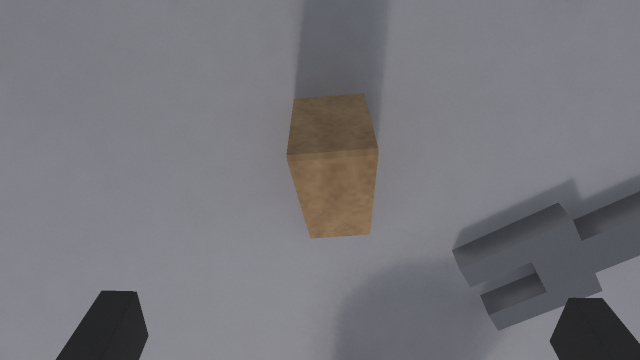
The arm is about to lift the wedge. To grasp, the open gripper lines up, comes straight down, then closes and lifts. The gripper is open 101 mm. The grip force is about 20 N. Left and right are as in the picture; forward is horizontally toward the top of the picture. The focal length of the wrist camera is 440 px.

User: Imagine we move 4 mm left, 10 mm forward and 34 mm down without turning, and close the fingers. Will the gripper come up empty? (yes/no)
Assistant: yes

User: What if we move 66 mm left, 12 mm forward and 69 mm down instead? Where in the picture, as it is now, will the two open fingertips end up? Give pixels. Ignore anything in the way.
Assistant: (17, 140) and (297, 146)

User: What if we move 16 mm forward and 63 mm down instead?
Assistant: (195, 139) and (486, 145)

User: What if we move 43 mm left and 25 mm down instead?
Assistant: (24, 247) and (373, 253)
